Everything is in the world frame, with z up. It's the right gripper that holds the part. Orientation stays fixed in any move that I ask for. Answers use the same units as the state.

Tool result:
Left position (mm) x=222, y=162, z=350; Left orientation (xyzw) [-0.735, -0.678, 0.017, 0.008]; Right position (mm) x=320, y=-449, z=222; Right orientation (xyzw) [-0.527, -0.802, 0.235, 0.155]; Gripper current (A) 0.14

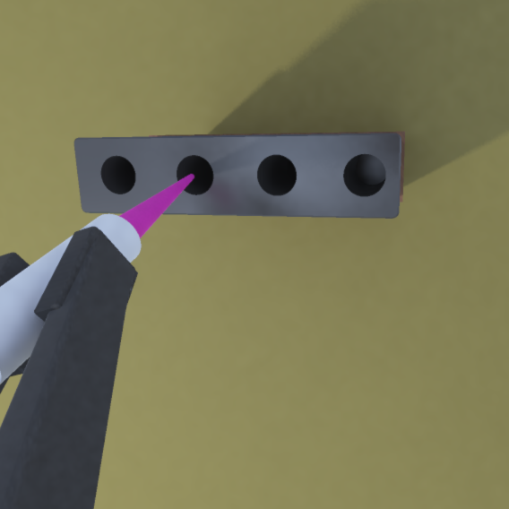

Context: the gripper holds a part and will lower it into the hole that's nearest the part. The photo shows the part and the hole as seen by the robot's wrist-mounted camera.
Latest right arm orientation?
[-0.527, -0.802, 0.235, 0.155]

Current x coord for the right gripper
320 mm
